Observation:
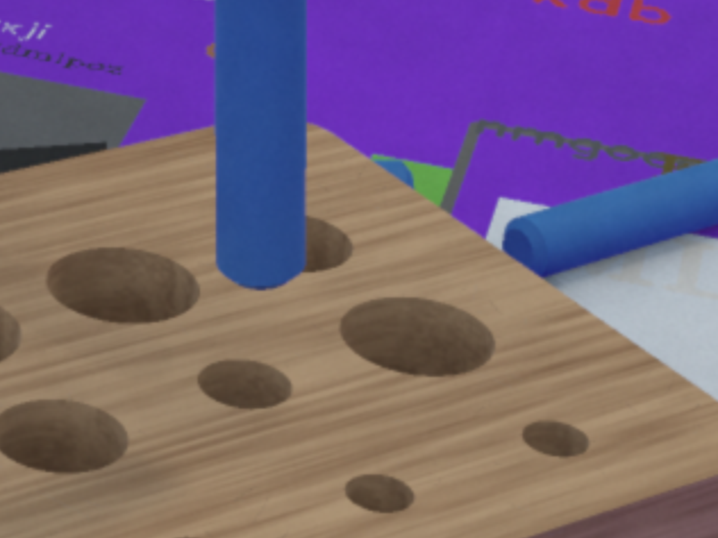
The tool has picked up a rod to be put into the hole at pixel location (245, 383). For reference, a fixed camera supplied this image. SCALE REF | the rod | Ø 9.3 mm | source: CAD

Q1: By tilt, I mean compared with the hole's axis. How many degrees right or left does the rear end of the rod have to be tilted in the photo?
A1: 6° right.
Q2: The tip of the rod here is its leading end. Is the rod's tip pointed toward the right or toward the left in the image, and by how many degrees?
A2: Toward the right, 6°
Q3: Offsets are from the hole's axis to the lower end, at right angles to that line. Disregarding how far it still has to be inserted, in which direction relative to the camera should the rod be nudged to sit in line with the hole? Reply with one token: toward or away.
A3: away
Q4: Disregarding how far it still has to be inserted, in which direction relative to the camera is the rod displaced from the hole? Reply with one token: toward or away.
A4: toward
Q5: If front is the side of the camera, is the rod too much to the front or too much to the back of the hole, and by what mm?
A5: Too much to the front, 9.5 mm.
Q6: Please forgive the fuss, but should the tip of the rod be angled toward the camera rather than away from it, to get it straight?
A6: Yes
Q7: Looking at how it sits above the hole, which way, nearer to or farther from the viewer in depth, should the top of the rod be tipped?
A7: Away from the viewer
